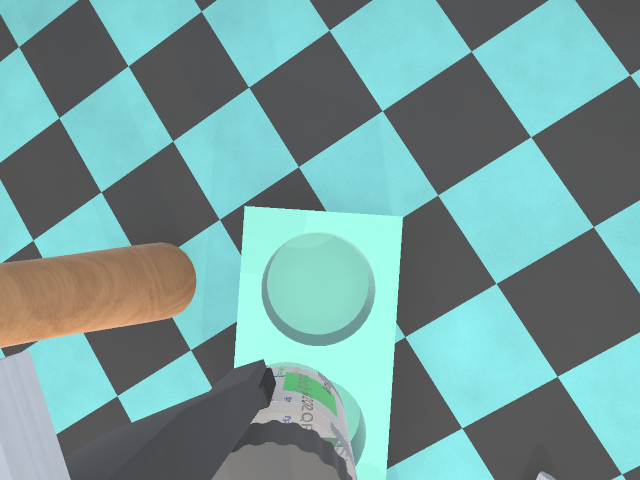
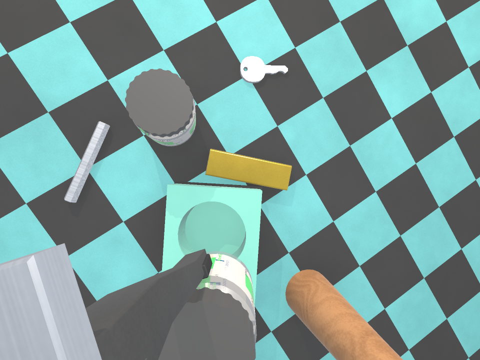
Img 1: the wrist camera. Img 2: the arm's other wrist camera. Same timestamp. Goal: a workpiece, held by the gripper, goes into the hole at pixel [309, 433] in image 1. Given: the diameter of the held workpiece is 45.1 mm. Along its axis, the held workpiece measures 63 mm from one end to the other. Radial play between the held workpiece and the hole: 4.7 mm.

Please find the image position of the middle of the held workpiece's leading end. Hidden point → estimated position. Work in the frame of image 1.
(286, 419)
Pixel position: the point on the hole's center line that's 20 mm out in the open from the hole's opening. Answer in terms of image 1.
(308, 454)
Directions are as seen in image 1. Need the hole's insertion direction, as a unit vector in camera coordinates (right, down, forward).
[-0.02, 0.00, 1.00]
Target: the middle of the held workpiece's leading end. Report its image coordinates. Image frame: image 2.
(217, 285)
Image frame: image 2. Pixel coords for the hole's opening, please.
(211, 235)
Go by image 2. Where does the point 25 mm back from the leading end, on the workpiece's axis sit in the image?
(212, 305)
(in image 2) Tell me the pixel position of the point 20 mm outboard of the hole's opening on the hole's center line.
(208, 242)
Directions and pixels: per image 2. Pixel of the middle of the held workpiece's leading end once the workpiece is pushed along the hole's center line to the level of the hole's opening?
(222, 264)
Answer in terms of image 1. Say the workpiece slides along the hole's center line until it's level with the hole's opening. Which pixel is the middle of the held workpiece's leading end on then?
(291, 385)
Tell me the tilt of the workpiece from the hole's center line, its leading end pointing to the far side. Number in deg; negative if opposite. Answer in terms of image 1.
0
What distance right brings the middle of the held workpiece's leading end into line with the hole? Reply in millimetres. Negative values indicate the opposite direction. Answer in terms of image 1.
+10.0
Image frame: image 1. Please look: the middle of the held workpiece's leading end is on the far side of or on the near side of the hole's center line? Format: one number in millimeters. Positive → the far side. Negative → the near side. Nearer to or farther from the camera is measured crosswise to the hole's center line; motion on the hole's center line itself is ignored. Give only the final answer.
-22.3
